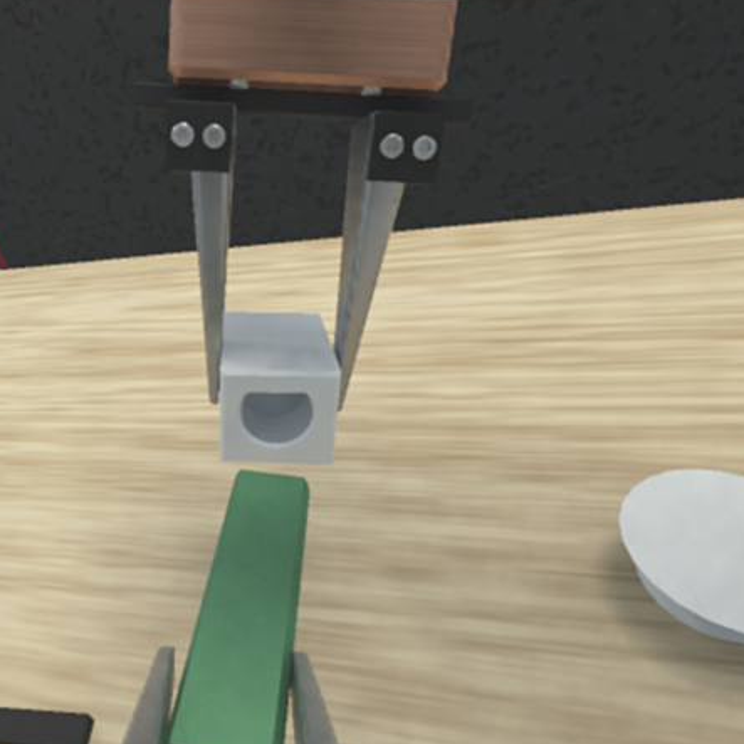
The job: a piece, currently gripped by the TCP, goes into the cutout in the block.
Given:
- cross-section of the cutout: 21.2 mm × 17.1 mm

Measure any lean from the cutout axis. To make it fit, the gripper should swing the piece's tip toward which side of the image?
Left
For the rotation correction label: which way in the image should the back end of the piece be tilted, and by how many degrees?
Right, 10°
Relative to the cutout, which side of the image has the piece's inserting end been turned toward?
Right
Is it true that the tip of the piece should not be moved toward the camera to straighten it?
Yes
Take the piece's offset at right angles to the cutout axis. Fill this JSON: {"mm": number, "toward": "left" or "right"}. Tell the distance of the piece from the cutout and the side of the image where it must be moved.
{"mm": 3.4, "toward": "right"}
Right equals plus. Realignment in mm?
3.4 mm
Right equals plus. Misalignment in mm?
-3.4 mm
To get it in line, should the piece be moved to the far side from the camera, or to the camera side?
To the camera side, 5.6 mm.
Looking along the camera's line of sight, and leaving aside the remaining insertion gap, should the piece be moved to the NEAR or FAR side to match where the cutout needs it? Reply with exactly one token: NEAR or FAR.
NEAR
